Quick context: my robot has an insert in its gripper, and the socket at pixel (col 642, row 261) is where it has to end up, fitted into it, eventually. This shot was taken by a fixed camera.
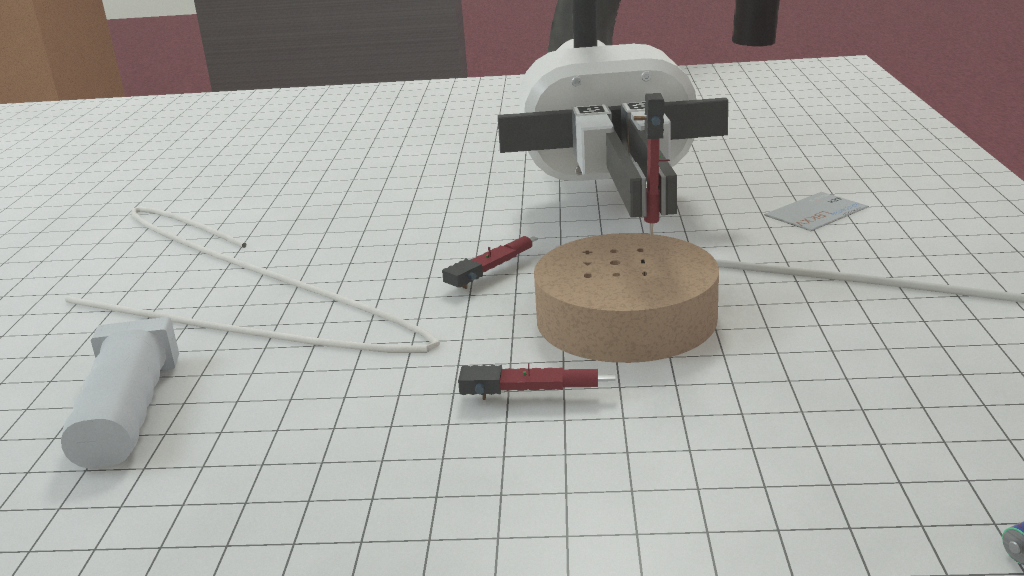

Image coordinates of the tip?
(651, 234)

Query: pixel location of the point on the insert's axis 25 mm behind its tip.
(652, 175)

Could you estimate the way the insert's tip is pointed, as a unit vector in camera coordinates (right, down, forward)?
[0.03, 0.91, 0.42]

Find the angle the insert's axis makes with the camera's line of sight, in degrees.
68

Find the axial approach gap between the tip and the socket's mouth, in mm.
14

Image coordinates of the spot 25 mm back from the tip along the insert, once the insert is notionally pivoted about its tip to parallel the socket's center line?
(650, 176)

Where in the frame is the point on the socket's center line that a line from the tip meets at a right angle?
(642, 231)

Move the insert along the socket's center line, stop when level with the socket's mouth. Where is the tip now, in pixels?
(651, 265)

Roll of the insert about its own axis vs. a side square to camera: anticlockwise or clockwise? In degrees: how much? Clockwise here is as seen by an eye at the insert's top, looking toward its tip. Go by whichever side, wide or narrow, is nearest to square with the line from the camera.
Can't tell exactly from this view: somewhere between 27° clockwise and 25° anticlockwise. I'd look again from closer, or from another side.

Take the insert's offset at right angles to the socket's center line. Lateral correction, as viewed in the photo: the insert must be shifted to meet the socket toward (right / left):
Left

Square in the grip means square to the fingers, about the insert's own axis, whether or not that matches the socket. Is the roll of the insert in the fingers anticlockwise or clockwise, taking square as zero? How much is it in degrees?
Can't tell exactly from this view: probably between 49° clockwise and 4° anticlockwise. A closer look or another angle would help.

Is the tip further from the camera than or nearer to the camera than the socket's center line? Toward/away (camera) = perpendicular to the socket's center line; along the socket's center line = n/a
Nearer

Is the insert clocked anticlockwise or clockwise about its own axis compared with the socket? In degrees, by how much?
Unclear from this view: probably between 10° clockwise and 43° anticlockwise. I'd look again from closer, or from another side.

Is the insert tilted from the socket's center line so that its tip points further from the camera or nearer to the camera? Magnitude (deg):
1° nearer

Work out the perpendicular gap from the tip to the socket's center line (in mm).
5
